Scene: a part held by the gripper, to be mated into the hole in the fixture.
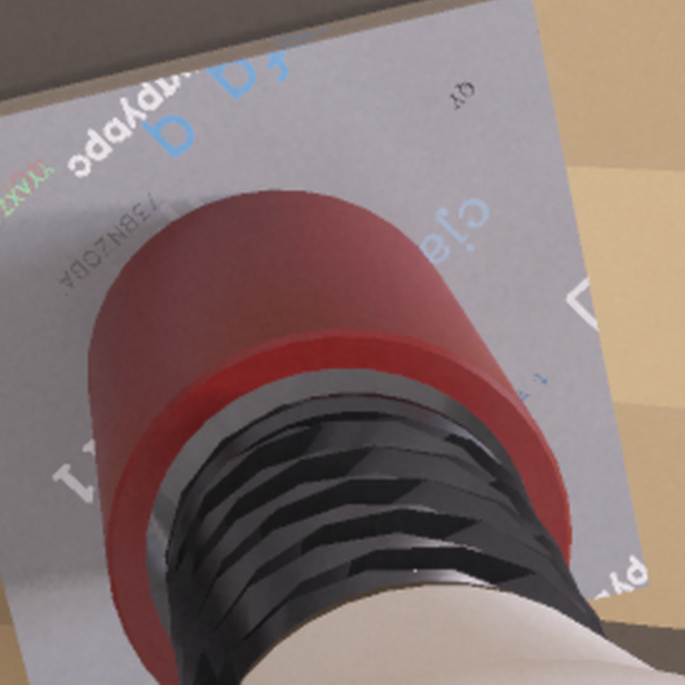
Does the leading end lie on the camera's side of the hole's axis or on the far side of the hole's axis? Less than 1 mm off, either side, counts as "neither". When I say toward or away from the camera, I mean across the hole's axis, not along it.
neither
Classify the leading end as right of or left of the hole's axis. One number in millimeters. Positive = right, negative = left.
0.3
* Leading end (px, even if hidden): (347, 558)
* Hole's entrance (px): (340, 551)
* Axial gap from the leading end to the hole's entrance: 1.1 mm
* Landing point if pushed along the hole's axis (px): (344, 549)
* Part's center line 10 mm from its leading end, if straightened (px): (376, 639)
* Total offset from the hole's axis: 0.3 mm
